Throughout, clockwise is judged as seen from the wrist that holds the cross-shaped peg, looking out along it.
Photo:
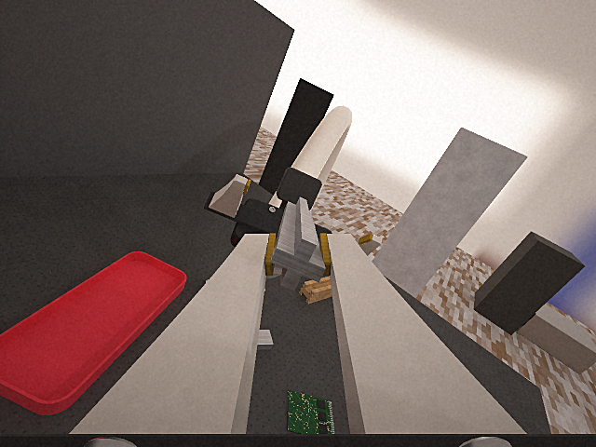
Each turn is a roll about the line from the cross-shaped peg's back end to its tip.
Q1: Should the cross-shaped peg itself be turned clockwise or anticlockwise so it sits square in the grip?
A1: anticlockwise

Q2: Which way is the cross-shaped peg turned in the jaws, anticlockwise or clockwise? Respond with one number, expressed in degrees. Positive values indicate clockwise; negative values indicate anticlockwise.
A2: 24
